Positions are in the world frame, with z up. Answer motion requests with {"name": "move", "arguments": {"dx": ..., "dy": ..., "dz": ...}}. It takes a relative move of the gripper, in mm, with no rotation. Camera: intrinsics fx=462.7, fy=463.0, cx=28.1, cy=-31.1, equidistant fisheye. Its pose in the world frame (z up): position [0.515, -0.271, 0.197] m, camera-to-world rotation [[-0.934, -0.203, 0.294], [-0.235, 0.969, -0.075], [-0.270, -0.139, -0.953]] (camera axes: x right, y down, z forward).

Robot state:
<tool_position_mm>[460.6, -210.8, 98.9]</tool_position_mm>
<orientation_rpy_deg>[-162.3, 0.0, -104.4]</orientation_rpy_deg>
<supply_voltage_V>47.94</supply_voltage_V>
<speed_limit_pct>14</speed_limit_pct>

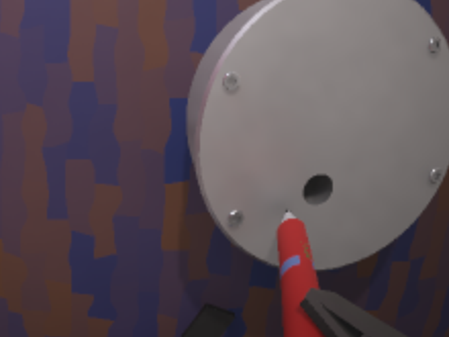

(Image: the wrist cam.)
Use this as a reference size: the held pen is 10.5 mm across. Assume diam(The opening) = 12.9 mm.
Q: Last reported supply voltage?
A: 47.94 V

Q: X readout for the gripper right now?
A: 460.6
